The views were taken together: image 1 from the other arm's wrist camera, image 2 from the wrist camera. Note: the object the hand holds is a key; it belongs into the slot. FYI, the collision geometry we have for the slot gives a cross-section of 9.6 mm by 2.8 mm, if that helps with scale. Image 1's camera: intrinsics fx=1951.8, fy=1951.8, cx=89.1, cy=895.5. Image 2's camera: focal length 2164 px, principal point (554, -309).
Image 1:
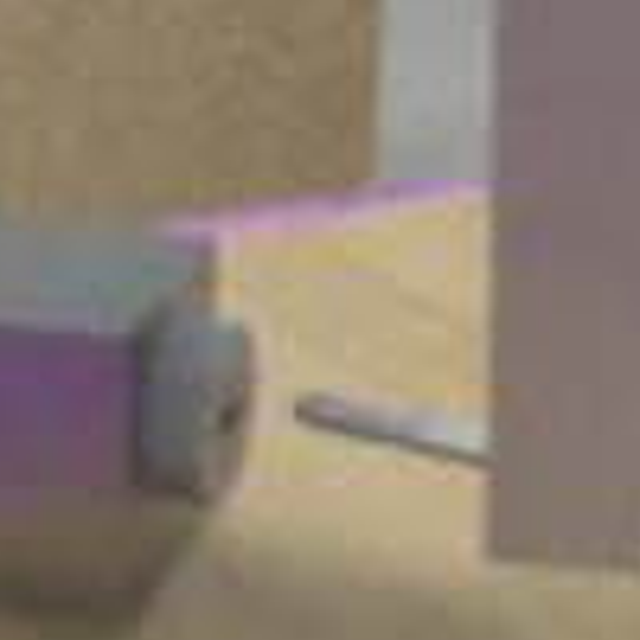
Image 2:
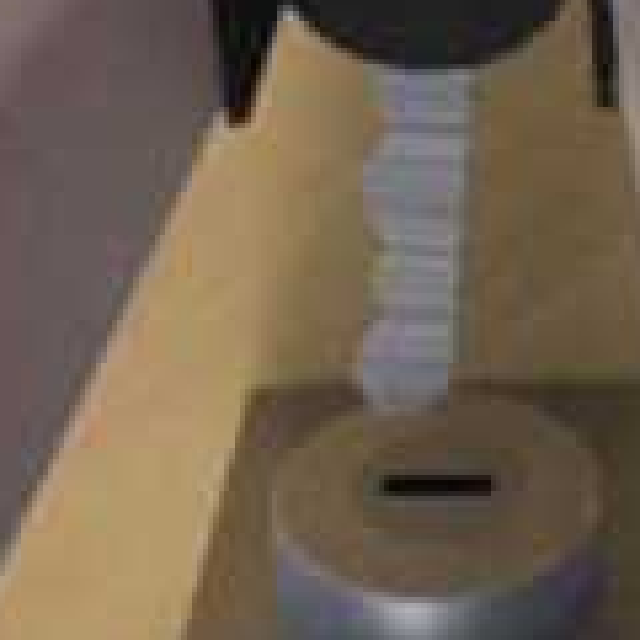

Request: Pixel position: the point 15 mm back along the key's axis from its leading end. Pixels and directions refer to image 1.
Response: (386, 424)
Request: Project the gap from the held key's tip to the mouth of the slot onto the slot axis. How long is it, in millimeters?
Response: 9 mm
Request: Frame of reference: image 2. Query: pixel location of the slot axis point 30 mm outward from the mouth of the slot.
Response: (423, 174)
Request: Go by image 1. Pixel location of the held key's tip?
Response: (293, 402)
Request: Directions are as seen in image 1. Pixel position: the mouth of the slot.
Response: (231, 414)
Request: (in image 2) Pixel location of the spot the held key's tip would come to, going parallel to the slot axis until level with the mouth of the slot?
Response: (400, 499)
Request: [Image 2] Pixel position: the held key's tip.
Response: (396, 407)
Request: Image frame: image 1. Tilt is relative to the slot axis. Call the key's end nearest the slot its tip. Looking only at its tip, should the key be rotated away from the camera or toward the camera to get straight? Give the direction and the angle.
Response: Toward the camera, 3°
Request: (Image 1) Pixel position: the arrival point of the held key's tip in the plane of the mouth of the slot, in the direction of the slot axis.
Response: (237, 395)
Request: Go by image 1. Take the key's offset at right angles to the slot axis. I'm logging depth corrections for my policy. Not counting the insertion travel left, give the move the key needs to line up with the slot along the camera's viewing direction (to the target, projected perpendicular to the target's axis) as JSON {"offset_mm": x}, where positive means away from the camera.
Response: {"offset_mm": -2}
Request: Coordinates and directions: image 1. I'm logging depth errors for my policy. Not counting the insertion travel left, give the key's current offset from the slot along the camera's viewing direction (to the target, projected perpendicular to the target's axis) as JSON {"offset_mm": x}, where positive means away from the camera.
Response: {"offset_mm": 2}
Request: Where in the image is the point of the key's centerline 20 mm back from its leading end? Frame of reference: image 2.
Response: (409, 188)
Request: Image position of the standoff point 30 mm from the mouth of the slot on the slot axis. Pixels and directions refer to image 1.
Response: (422, 439)
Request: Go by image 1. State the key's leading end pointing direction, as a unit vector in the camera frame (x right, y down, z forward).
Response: [-0.90, -0.30, 0.32]
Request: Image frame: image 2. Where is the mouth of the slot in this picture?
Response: (436, 485)
